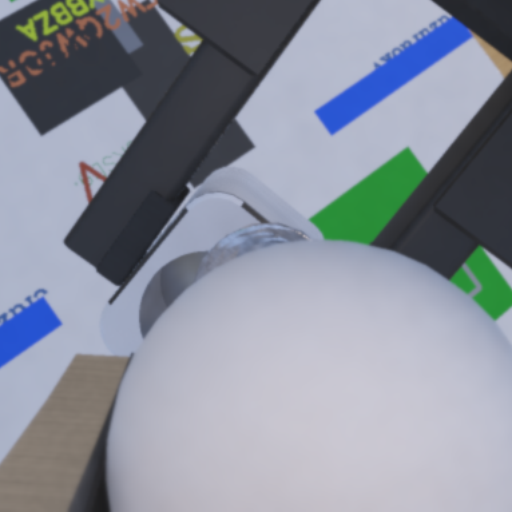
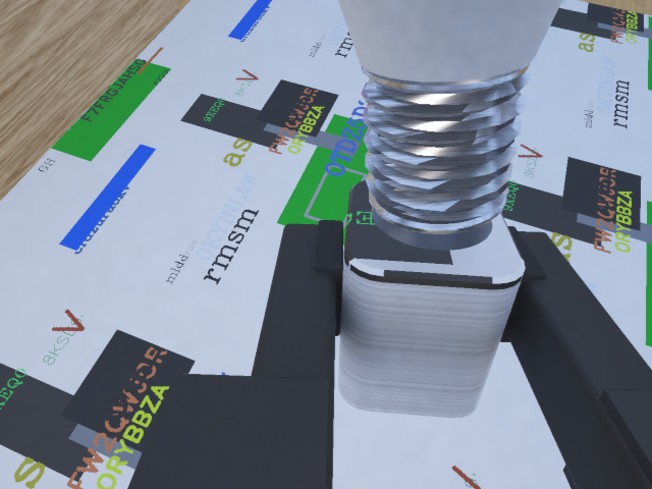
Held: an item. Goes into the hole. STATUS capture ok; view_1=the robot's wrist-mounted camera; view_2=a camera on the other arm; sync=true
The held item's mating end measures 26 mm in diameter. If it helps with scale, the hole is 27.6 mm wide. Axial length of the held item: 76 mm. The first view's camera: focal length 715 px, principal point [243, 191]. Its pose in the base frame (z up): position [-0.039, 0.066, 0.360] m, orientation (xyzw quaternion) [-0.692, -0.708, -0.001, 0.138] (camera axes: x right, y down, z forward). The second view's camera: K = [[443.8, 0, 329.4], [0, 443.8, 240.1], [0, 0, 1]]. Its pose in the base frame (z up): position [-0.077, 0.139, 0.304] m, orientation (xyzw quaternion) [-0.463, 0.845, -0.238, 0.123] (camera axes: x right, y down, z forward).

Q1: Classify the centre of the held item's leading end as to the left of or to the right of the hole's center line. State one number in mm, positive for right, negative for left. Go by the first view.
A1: 9

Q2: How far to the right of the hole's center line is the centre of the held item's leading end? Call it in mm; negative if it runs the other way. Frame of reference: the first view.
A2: 9

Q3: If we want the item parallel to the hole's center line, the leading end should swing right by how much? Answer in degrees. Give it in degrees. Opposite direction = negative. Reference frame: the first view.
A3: 8

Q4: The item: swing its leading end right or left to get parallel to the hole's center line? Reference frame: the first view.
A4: right

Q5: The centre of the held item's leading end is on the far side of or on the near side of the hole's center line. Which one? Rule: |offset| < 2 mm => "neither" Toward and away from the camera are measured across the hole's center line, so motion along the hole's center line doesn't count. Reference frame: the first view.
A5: near side

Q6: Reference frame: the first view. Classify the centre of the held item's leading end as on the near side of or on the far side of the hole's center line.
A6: near side

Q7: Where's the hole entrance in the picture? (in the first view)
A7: [208, 319]

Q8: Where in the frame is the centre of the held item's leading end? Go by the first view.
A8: [264, 292]

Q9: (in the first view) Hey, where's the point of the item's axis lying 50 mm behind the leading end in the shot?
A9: [316, 434]

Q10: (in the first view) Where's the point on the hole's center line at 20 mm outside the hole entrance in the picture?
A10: [197, 357]

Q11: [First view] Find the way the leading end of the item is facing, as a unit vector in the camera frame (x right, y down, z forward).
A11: [-0.08, -0.17, 0.98]

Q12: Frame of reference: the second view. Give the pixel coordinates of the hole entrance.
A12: [430, 215]

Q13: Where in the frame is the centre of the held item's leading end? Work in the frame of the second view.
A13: [435, 196]

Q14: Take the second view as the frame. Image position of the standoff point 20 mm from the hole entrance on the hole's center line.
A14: [445, 132]

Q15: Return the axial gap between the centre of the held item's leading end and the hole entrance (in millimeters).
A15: 13 mm

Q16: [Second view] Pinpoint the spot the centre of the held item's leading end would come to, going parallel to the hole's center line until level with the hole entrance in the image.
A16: [425, 251]

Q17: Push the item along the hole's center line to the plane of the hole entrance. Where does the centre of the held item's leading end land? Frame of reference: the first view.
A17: [265, 272]

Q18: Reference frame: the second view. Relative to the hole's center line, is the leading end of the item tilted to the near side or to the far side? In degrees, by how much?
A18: far side, 5 degrees

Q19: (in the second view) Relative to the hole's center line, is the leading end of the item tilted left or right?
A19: right

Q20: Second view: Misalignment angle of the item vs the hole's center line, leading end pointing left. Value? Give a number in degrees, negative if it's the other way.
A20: -5
